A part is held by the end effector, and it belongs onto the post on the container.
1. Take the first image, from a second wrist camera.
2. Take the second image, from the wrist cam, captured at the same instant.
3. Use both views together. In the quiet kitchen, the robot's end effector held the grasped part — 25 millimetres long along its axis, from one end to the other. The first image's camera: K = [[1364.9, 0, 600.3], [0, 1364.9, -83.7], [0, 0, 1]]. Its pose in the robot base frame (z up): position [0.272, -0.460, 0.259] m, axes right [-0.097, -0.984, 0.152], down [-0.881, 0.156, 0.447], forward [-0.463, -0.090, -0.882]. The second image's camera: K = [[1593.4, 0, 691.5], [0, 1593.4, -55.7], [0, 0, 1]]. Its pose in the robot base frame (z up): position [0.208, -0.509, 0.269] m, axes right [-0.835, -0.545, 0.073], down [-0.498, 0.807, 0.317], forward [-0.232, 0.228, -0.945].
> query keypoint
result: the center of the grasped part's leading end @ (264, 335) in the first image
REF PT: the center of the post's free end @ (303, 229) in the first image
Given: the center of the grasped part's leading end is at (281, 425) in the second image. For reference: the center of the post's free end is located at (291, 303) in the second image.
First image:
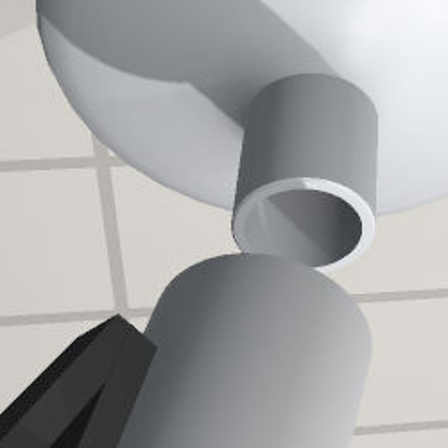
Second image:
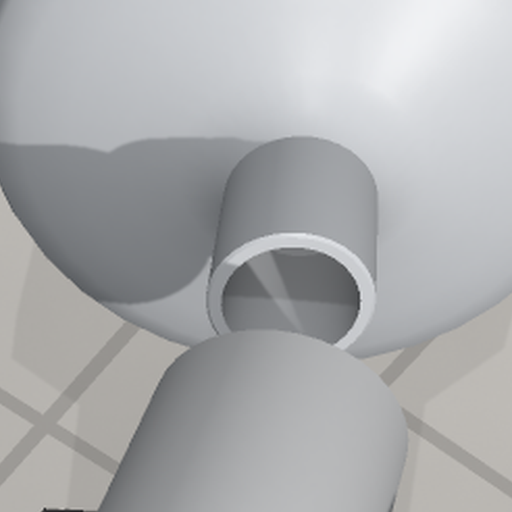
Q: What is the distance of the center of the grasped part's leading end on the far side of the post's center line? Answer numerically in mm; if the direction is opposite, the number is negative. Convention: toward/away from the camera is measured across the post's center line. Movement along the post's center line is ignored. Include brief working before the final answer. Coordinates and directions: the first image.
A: The first image: leading end at (264, 335), post at (303, 229)
The second image: leading end at (281, 425), post at (291, 303)
Let g be the gap along the axis, d the offset away from the first image's camera, and s the offset to the right in the first image
s ≈ -2.5 mm
In the first image it looks 8.9 mm out along the axis: 0.74 g + 0.67 d + 0.01 s = 8.9
In the second image it looks 0.2 mm across the axis (right is positive): 0.78 d + 0.63 s = 0.2
Solving: g = 10.0 mm, d = 2.3 mm
=> 2.3
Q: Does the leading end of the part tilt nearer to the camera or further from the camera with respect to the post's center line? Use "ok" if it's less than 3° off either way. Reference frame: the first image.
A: Further
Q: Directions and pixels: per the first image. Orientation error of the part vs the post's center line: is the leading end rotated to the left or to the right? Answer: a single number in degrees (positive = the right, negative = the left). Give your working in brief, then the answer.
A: Leading end at (264, 335)
10 mm back along its center line: (232, 427)
If it were straight, that would be at (253, 437)
The difference has a component of 22.3 px to the left
At about 12.87 px/mm, that's 22.3 / 12.87 = 1.7 mm
Its tail end leans asin(1.7 / 10) = 10° that way, so its leading end points to the right
=> 10
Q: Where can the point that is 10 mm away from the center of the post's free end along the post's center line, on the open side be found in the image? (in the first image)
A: (296, 318)
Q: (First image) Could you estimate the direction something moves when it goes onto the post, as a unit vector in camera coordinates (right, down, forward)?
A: [-0.11, -0.58, 0.81]
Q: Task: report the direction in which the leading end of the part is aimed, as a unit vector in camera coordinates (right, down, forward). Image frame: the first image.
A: [0.04, -0.46, 0.89]
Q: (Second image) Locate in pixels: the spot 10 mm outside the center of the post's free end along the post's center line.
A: (282, 389)
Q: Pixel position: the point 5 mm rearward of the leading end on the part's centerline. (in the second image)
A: (263, 477)
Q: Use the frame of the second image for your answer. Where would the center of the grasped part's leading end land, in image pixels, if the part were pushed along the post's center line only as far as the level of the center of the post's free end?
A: (290, 337)
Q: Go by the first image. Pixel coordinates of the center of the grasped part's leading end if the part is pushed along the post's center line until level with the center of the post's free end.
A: (273, 245)
